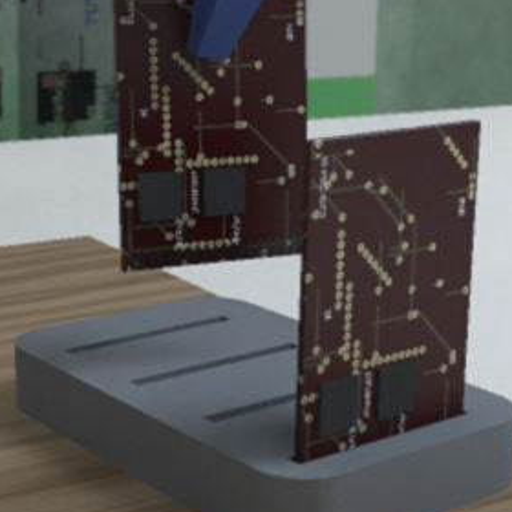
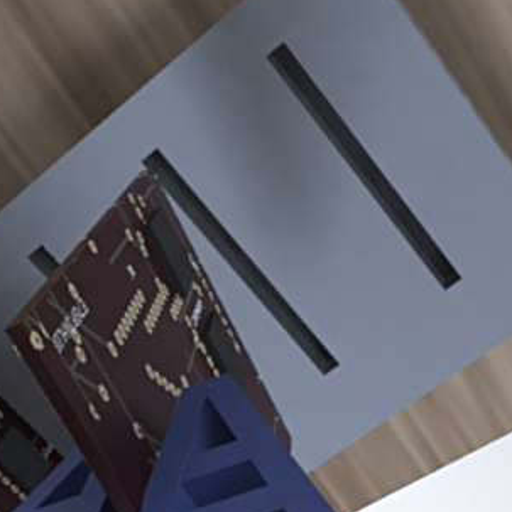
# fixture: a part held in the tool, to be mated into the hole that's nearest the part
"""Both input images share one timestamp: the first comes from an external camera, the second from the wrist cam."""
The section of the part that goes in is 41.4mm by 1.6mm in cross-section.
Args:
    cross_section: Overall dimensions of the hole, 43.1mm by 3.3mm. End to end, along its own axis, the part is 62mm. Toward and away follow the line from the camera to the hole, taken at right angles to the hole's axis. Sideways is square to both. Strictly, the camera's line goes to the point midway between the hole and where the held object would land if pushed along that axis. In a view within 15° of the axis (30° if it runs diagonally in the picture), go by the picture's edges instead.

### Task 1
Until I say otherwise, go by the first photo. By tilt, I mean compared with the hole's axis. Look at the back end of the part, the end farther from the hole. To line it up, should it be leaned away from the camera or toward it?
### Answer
Toward it
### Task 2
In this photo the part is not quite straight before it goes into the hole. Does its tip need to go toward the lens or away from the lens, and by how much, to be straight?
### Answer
Away from the lens, 4°
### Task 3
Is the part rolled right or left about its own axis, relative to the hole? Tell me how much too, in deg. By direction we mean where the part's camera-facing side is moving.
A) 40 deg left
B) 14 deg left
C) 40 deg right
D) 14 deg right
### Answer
B
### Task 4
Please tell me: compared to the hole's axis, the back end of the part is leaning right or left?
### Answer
Left
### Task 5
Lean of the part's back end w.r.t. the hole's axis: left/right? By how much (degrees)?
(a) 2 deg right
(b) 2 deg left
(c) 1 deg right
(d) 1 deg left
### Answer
b
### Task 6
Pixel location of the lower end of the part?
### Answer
(217, 262)
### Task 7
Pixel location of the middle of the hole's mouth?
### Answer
(218, 363)
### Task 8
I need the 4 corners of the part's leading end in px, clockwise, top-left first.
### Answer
(121, 271), (304, 252), (308, 254), (124, 272)
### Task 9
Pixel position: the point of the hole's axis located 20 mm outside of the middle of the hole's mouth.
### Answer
(220, 270)
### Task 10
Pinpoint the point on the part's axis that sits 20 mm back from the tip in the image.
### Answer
(215, 165)
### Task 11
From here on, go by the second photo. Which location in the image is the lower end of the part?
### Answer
(220, 312)
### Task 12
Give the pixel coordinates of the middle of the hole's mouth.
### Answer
(245, 267)
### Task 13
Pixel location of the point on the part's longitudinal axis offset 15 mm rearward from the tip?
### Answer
(210, 350)
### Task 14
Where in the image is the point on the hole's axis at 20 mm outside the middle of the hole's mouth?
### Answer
(225, 312)
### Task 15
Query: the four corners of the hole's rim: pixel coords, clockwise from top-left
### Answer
(140, 161), (157, 147), (340, 364), (324, 375)
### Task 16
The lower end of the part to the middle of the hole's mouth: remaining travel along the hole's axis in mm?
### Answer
22 mm
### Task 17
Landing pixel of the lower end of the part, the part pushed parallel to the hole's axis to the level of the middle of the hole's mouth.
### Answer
(243, 263)
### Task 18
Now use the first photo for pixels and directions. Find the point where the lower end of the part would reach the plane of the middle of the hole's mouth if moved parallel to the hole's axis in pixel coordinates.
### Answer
(214, 363)
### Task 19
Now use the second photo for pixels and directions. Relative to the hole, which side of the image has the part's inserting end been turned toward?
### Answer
Left
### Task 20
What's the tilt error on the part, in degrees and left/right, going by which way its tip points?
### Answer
3° left
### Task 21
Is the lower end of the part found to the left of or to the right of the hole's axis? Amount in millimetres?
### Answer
1 mm left
